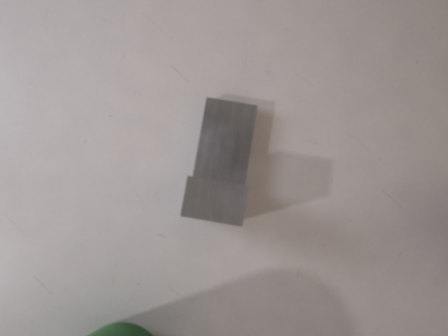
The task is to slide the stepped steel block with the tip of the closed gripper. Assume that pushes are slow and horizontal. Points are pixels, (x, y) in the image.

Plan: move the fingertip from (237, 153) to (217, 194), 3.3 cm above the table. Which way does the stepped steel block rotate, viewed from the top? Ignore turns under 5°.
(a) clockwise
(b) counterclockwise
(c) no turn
a
